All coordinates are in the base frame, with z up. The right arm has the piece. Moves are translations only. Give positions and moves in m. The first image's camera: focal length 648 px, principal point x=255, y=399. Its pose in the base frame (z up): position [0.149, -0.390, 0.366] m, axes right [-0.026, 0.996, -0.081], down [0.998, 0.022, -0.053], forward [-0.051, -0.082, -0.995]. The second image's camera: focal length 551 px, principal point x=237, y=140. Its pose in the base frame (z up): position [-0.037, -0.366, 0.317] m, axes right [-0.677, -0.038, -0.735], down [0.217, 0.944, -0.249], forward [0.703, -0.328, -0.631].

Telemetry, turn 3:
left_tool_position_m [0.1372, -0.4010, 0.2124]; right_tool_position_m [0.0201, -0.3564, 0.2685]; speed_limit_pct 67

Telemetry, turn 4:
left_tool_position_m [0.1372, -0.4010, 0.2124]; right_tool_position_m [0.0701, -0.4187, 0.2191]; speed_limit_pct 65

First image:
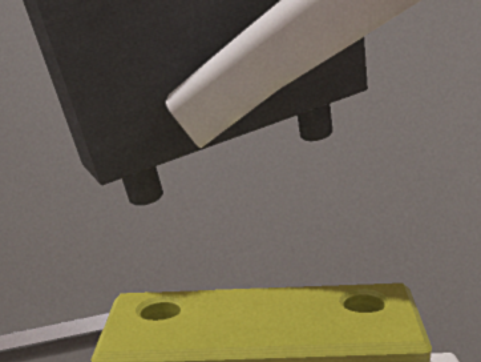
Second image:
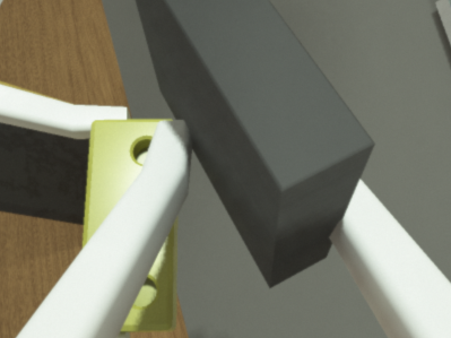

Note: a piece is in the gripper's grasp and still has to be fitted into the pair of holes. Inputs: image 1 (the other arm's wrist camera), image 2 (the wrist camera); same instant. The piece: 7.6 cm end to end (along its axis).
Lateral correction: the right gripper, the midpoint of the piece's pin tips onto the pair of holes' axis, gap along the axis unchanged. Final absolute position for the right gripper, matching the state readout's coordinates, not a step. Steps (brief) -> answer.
Now at [0.0701, -0.4187, 0.2191]
Move by [0.0191, 0.0078, 0.0231]
x: 0.0701 + 0.0191 = 0.0892
y: -0.4187 + 0.0078 = -0.4109
z: 0.2191 + 0.0231 = 0.2422
Final answer: [0.0892, -0.4109, 0.2422]
